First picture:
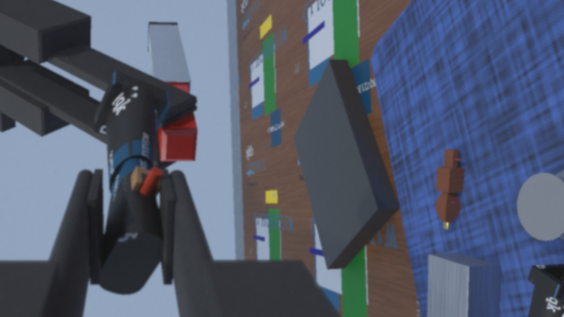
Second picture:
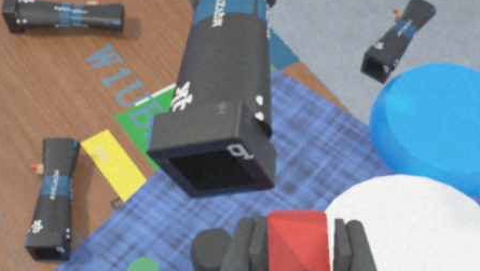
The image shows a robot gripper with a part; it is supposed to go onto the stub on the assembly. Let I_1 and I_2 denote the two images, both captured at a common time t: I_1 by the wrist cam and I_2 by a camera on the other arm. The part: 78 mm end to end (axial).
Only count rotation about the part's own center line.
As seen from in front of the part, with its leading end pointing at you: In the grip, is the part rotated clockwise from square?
No
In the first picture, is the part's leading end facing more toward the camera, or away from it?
Away
